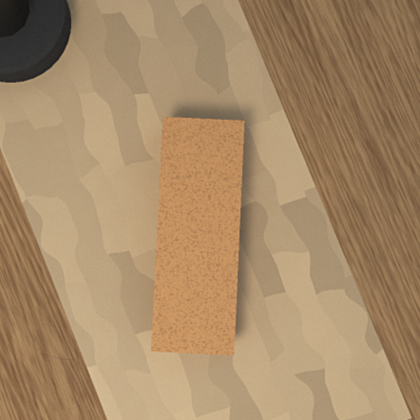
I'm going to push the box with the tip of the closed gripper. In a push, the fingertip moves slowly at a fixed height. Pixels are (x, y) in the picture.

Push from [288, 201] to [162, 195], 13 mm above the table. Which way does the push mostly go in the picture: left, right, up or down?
left

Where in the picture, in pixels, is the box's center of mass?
[197, 235]

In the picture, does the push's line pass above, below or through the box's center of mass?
Above it

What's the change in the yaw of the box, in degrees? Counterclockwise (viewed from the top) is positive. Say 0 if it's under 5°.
37
